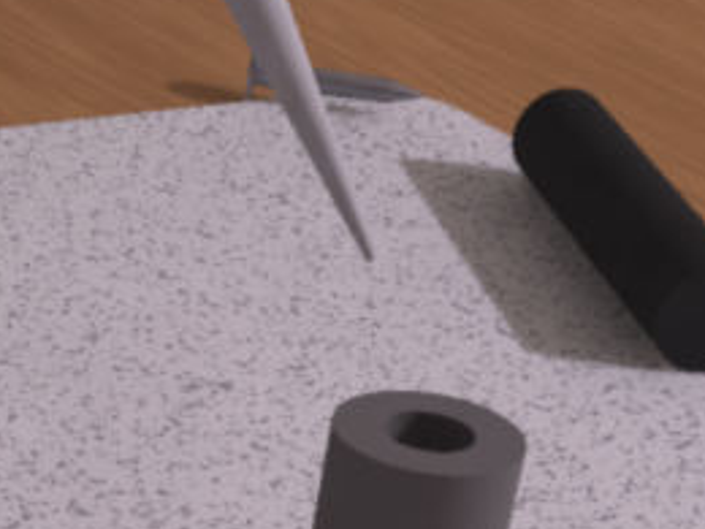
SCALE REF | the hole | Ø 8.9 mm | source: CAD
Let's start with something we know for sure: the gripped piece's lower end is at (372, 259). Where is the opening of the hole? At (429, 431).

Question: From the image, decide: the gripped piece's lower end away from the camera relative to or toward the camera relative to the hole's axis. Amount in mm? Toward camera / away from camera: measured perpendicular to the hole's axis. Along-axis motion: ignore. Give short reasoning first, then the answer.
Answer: Tip at (372, 259), hole at (429, 431)
Gap along the axis ≈ 0.5 mm
Pushed straight in, it lands at (371, 264)
Its miss has a component of 155.7 px away from the camera
Scale that way ≈ 3.85 px/mm
Offset = 155.7 / 3.85 = 40.4 mm
=> Away, 40.4 mm
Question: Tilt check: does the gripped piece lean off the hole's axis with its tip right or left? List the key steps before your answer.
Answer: Tip at (372, 259)
20 mm back along its center line: (294, 86)
If it were straight, that would be at (406, 72)
The difference has a component of 107.6 px left
At about 9.77 px/mm, that's 107.6 / 9.77 = 11.0 mm
Its upper end leans asin(11.0 / 20) = 33° that way, so its tip points right
=> Right
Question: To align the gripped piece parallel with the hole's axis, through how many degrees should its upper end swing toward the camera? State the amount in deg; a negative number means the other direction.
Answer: 3
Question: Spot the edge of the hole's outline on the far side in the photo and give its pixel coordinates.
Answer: (432, 412)
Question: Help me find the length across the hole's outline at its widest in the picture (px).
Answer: 95 px
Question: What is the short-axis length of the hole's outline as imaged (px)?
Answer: 39 px
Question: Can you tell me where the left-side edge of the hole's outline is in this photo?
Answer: (382, 424)
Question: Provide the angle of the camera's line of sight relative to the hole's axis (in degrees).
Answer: 66°
